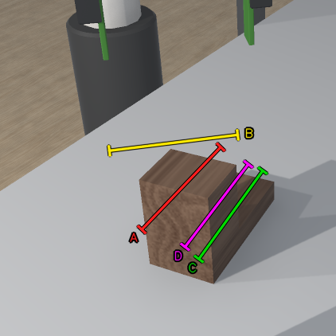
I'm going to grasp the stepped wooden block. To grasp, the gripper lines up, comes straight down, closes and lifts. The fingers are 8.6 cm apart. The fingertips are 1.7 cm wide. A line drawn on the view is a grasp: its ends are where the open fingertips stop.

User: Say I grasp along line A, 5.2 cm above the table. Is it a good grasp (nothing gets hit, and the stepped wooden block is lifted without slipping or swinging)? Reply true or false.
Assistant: true
